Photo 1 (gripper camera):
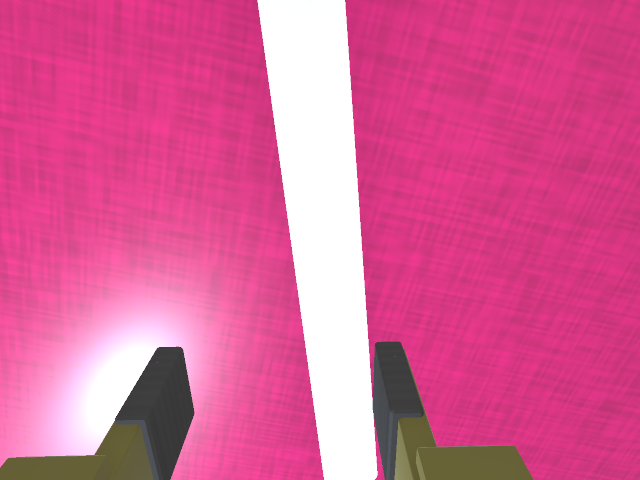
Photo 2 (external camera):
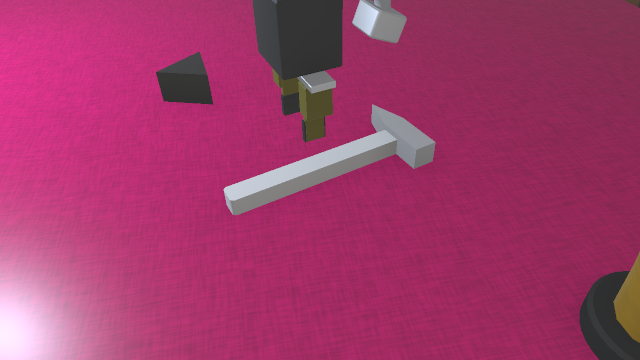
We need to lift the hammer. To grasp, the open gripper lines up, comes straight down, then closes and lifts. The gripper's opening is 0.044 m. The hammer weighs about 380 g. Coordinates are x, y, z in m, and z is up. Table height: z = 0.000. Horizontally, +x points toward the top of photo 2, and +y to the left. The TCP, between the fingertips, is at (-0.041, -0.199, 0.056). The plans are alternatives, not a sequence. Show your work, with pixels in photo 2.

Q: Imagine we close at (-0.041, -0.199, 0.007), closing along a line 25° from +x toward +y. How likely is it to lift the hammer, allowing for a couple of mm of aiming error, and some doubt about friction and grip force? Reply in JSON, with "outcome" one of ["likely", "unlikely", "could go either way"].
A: Open fingertips: (297, 153) and (314, 177)
Their height above the table: 0.007 m
Way in: a finger hits the hammer at (323, 166).
Answer: {"outcome": "unlikely"}

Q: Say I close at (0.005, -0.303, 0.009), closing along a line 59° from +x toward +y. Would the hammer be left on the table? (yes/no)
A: Open fingertips: (383, 130) and (421, 141)
Their height above the table: 0.009 m
Way in: a finger hits the hammer at (388, 114).
Answer: yes
